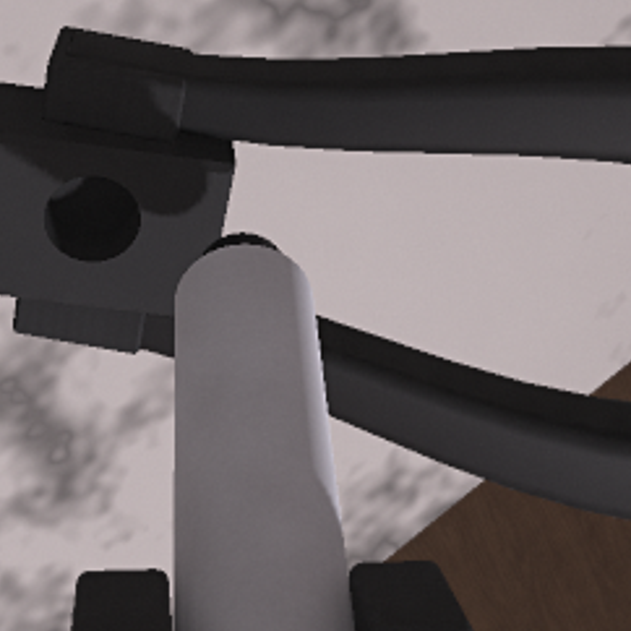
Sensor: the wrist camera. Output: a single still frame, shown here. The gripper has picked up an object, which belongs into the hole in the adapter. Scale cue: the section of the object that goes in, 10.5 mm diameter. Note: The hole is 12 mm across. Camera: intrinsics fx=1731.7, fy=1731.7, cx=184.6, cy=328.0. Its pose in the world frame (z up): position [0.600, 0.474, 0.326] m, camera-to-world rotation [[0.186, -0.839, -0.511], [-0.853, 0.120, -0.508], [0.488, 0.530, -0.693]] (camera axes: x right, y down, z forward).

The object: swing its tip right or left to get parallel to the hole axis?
left
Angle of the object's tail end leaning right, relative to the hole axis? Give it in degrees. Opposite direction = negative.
-2
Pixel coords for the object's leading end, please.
[241, 269]
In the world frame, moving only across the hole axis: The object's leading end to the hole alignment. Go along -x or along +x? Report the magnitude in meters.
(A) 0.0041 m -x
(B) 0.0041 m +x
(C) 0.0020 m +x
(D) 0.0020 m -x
D
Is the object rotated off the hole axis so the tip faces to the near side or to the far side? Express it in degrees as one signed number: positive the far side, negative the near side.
-1
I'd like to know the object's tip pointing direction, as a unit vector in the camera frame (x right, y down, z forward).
[0.00, -0.54, 0.84]
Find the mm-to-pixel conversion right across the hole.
8.1
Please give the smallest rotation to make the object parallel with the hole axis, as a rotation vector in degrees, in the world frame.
[2, 2, -1]
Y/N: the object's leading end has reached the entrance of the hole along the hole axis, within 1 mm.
no
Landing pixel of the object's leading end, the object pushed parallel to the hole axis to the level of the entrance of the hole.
[236, 226]
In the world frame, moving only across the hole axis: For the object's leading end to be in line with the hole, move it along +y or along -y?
+y
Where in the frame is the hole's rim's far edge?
[95, 261]
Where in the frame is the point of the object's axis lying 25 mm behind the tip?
[249, 389]
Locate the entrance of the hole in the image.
[92, 219]
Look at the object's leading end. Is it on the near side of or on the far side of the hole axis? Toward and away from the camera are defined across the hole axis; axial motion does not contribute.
far side
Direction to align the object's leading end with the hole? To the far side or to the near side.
near side
